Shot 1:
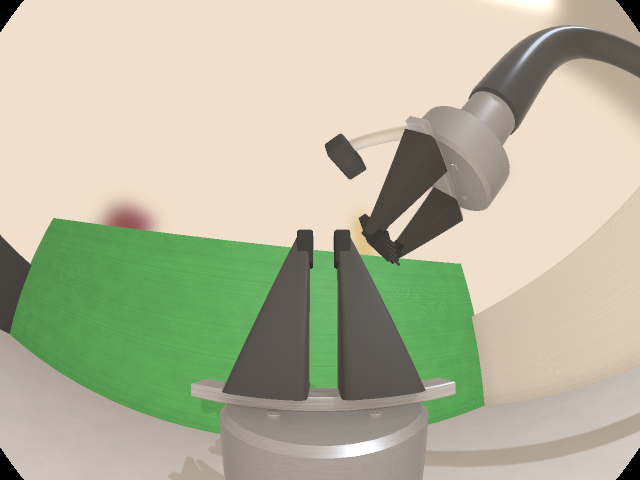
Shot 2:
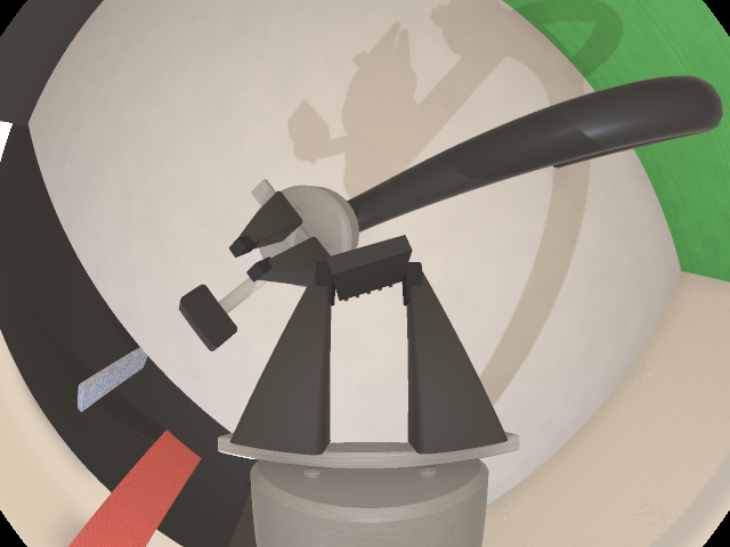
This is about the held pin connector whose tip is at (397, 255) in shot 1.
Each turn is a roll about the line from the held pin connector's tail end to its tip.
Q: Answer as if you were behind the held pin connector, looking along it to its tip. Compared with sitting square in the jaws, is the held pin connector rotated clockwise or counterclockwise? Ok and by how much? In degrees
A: counterclockwise, 18°
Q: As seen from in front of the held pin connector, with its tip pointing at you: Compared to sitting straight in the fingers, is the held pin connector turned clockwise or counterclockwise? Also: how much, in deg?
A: clockwise, 18°
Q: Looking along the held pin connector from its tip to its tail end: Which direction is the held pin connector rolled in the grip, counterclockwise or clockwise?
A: clockwise
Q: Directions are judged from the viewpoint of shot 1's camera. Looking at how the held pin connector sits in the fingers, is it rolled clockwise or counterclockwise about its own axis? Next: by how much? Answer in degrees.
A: clockwise, 18°
